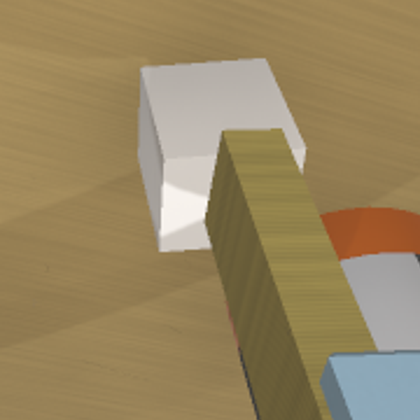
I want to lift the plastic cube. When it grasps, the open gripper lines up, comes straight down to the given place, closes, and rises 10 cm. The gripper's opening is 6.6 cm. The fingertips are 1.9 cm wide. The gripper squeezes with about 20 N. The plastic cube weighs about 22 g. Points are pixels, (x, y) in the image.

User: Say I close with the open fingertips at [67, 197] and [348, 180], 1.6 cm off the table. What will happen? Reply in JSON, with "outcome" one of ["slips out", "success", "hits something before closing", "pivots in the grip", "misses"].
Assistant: {"outcome": "success"}
